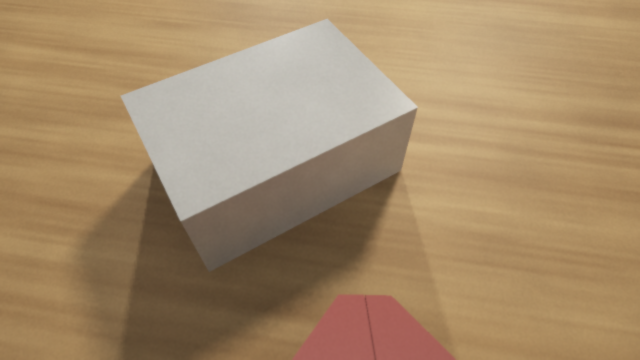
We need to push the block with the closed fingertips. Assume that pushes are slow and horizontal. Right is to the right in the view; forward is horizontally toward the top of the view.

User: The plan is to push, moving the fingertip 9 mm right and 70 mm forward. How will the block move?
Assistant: It slides, and turns counterclockwise by about 25° (seen from above).

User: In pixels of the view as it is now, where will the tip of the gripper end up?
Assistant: [376, 101]

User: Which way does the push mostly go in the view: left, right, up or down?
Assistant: up

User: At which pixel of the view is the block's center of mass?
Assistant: [272, 136]
